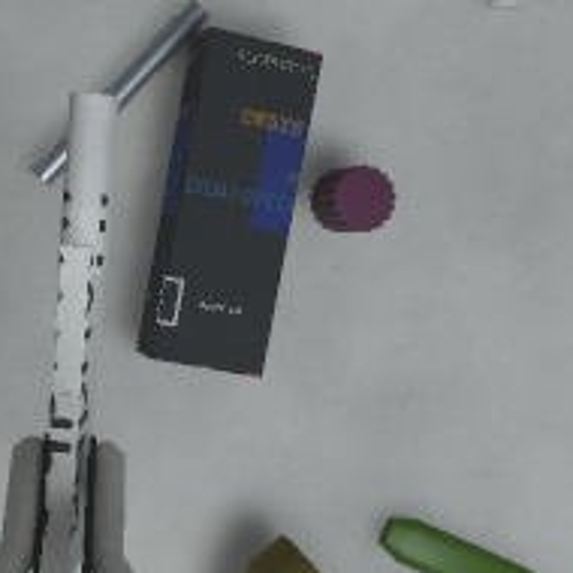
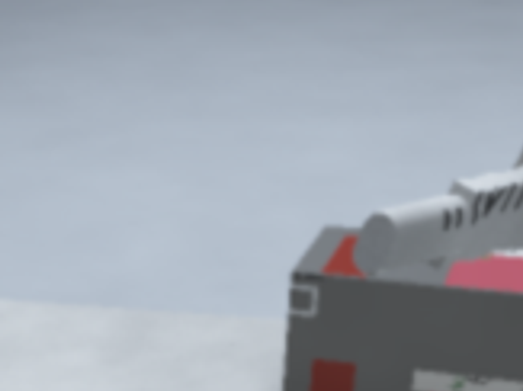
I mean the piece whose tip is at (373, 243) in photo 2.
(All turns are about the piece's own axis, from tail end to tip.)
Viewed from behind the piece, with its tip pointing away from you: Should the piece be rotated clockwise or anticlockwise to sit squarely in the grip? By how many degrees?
10 degrees clockwise

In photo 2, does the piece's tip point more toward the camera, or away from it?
toward
